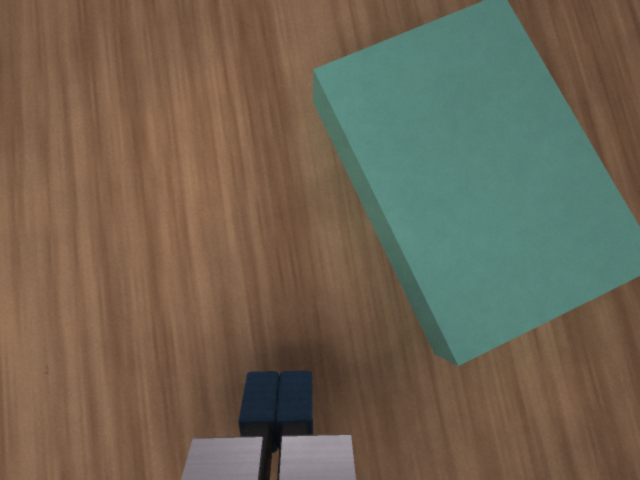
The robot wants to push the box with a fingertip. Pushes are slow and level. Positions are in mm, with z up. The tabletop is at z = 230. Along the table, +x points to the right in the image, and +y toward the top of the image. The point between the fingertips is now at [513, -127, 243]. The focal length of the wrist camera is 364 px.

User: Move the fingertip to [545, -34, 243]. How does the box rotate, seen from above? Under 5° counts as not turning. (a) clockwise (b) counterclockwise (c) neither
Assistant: a

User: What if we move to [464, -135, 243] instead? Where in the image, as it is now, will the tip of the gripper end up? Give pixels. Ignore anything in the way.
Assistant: [125, 416]

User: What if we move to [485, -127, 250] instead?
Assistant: [186, 394]
